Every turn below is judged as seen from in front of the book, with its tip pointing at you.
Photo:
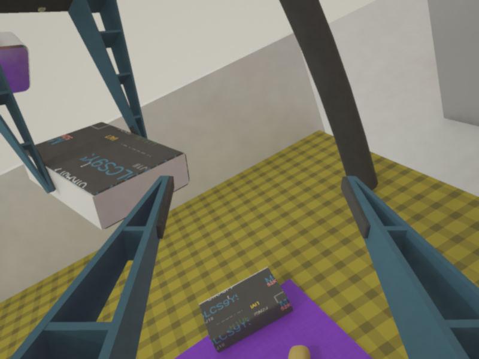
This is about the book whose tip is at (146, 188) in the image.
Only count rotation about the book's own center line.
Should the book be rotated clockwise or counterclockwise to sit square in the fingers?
Clockwise
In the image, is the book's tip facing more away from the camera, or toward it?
Toward
